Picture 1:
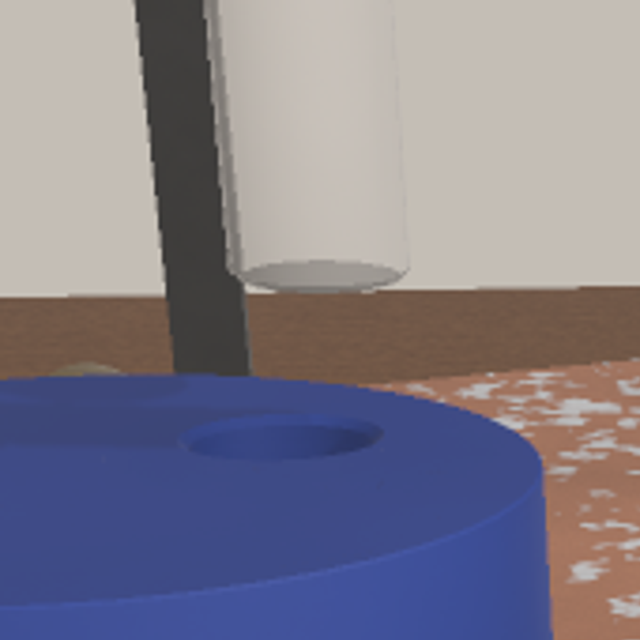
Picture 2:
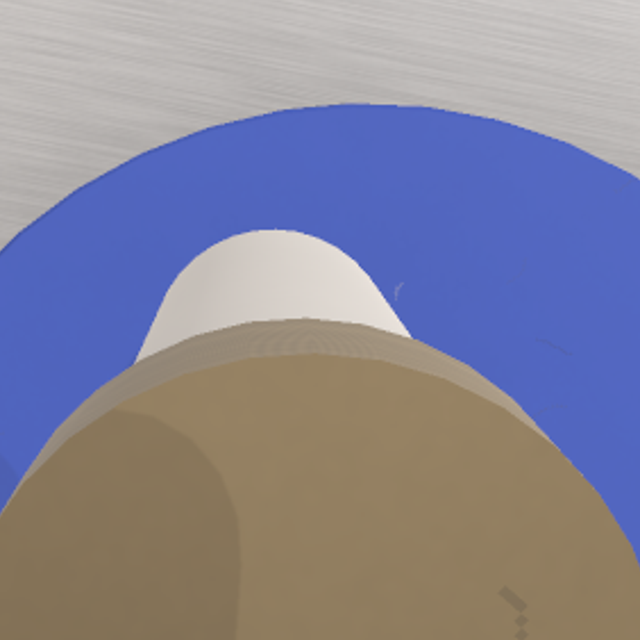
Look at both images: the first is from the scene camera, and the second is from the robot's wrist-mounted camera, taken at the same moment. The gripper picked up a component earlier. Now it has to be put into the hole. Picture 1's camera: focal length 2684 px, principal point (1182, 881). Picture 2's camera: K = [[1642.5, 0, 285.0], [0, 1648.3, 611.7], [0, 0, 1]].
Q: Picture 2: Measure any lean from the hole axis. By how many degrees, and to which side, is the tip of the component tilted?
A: 2° to the left
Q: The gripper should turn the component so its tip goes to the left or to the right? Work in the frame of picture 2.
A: So the tip goes to the right.
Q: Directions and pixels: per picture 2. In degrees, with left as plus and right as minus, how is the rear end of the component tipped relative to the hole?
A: -2°
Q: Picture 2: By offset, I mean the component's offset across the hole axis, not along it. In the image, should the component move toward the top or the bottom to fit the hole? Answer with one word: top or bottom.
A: bottom
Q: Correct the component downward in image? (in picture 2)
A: Yes
